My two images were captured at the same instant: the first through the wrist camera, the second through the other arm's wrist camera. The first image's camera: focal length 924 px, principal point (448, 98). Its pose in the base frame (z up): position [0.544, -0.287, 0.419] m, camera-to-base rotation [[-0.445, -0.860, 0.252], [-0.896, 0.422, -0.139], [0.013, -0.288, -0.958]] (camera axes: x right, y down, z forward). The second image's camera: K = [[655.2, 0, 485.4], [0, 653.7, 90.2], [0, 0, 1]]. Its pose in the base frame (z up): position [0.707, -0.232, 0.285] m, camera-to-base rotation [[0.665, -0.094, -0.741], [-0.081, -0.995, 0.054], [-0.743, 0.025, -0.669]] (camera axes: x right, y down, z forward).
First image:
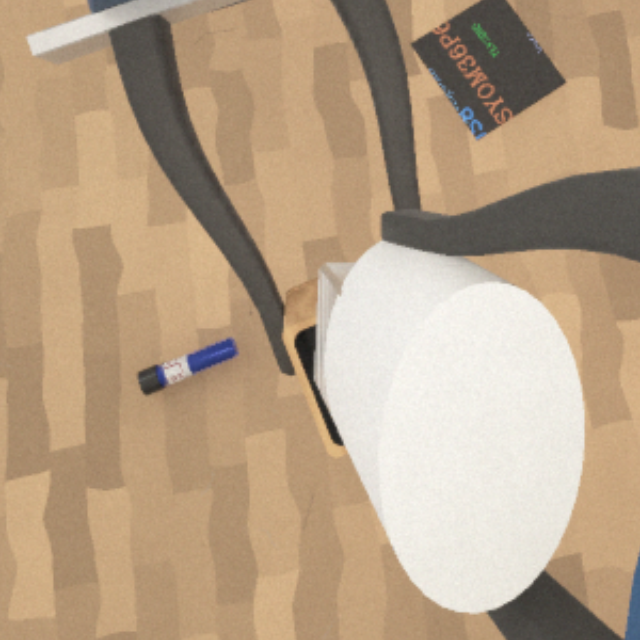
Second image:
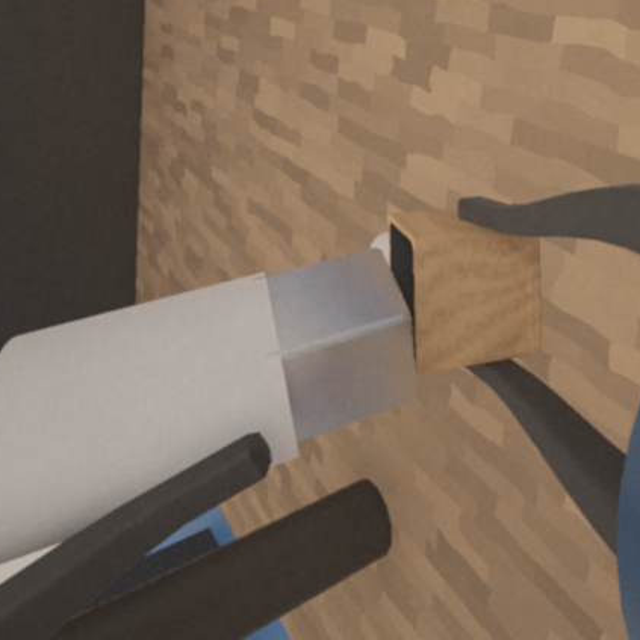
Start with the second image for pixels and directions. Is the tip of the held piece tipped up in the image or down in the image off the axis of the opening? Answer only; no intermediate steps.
Up
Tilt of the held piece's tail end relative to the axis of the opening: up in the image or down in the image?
Down
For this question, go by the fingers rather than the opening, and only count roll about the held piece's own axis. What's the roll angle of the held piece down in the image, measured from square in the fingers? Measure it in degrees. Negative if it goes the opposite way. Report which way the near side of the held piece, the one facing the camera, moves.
6
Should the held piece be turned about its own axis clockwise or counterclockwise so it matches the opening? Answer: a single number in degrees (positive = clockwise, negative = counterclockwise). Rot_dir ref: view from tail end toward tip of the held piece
-23
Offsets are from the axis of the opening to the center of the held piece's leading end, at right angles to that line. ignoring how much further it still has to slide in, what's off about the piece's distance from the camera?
it's too close
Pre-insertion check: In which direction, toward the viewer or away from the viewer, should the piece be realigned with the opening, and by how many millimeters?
Away from the viewer, 10 mm
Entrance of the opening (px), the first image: (373, 368)
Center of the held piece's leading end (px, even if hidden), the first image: (375, 321)
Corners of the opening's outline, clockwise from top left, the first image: (289, 334), (412, 286), (454, 401), (335, 450)
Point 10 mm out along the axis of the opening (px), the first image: (376, 384)
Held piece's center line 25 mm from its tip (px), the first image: (398, 348)
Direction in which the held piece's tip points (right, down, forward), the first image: [-0.28, 0.00, 0.96]
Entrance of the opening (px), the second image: (401, 287)
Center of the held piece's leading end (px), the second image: (397, 320)
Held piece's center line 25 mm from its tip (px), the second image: (298, 350)
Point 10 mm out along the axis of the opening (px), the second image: (365, 292)
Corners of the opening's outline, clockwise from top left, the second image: (389, 220), (413, 243), (416, 367), (391, 325)
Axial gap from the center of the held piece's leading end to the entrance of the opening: 4 mm
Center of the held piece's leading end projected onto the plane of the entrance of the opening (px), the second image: (412, 318)
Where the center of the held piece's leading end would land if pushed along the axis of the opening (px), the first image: (374, 316)
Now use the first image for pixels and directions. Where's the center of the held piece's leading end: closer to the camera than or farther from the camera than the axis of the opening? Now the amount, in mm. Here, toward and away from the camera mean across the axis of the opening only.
13 mm closer
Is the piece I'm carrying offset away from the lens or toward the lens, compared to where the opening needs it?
It's offset toward the lens.
